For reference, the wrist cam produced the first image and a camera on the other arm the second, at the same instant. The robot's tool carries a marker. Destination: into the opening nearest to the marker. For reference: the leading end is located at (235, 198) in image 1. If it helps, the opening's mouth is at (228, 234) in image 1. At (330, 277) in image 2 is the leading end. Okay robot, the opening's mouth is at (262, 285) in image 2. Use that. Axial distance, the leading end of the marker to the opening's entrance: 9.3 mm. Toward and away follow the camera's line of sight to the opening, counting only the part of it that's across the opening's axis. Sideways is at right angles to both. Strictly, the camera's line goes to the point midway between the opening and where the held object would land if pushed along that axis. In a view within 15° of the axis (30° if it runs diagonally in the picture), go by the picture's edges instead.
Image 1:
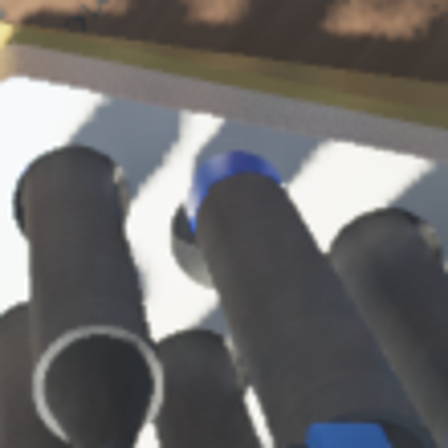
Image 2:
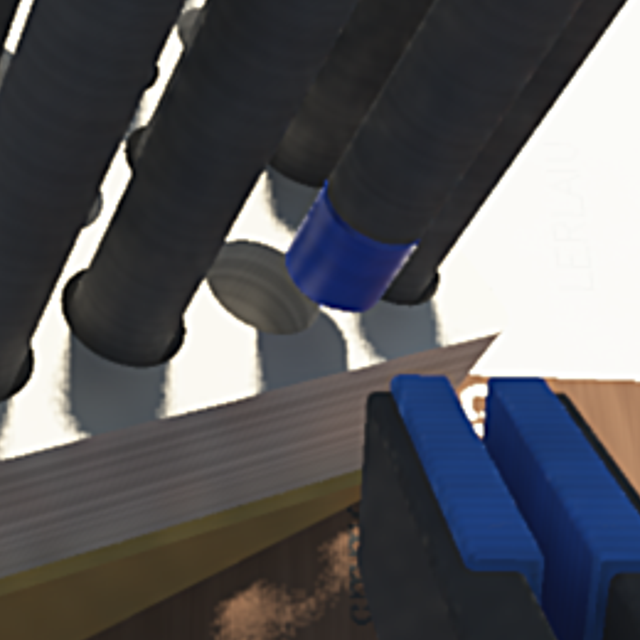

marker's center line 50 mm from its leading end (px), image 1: (282, 300)
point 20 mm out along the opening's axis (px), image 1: (244, 272)
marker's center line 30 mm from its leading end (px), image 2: (439, 106)
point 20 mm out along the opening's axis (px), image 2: (325, 181)
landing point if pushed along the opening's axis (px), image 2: (300, 324)
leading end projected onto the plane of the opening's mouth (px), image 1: (227, 183)
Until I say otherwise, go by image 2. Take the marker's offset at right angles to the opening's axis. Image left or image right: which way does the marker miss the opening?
Image right
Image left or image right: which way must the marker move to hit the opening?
Image left
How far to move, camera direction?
3 mm away from the camera.
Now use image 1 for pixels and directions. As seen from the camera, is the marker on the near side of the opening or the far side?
near
